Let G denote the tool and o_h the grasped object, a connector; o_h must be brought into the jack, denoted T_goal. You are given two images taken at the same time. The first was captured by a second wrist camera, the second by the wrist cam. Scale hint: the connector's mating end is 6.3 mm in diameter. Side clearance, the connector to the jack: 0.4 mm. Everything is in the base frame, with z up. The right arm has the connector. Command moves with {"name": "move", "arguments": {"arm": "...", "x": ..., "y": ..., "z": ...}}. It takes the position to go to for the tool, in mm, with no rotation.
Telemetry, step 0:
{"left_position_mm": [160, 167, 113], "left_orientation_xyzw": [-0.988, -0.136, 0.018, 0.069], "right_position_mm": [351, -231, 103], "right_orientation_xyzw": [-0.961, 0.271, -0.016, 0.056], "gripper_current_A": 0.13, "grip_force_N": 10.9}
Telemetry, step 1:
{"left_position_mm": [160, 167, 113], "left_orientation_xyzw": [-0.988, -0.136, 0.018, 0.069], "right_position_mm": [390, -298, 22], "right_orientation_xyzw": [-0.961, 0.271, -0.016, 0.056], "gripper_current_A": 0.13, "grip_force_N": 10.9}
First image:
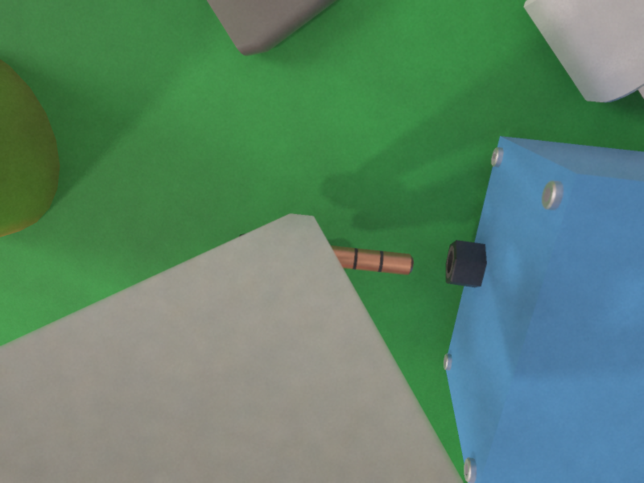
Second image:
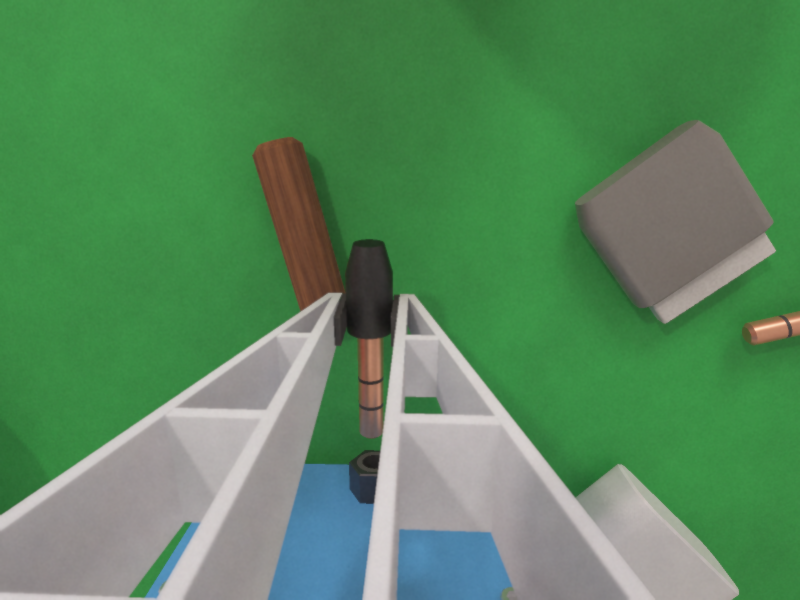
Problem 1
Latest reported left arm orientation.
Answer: [-0.988, -0.136, 0.018, 0.069]

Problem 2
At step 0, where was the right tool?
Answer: [351, -231, 103]
